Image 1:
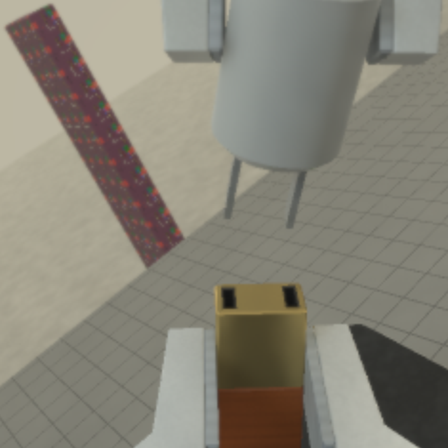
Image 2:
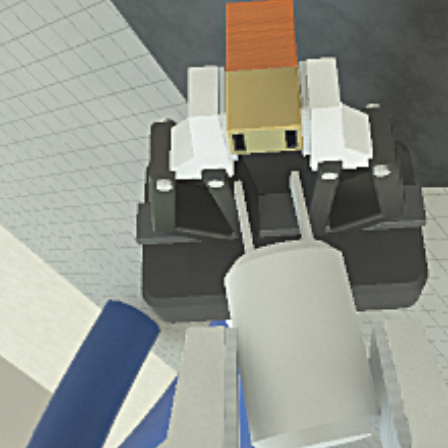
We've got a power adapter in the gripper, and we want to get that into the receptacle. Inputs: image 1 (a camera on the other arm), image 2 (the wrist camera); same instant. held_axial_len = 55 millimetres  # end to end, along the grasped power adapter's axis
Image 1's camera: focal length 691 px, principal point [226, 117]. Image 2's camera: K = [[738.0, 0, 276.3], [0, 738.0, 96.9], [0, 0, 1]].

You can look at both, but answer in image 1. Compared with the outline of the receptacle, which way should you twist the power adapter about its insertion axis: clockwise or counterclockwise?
Twist it counterclockwise.
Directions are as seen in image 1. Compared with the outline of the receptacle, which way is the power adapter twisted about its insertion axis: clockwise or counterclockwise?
It's twisted clockwise.
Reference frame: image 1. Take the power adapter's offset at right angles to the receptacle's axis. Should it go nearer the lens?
Yes
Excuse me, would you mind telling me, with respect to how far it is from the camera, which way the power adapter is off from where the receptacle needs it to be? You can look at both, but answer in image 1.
Too far from the camera
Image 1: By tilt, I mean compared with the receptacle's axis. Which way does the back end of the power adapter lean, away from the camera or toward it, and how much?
Toward the camera, 9 degrees.
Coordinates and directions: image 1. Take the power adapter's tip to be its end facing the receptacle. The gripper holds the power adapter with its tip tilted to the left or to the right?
The tip is tilted to the left.
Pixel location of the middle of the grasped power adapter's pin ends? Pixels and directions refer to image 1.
[258, 215]
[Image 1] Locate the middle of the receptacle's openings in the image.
[259, 296]
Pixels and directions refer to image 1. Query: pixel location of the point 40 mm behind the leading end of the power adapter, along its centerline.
[296, 37]
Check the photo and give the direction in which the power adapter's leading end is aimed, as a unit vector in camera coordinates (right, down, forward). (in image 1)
[-0.15, 0.86, 0.49]
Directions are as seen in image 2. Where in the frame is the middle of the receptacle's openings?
[265, 141]
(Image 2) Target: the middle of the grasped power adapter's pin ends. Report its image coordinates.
[265, 180]
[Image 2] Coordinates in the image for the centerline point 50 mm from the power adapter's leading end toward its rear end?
[315, 419]
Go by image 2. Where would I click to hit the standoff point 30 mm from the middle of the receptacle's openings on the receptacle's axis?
[270, 254]
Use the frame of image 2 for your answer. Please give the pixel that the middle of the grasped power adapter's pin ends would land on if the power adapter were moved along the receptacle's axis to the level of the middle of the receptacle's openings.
[263, 125]
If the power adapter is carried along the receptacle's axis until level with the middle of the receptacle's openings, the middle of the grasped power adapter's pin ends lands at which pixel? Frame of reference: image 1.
[257, 278]
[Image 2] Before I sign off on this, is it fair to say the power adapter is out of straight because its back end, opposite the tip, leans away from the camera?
Yes
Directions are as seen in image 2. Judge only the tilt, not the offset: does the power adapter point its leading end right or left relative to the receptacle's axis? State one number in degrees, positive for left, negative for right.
+9
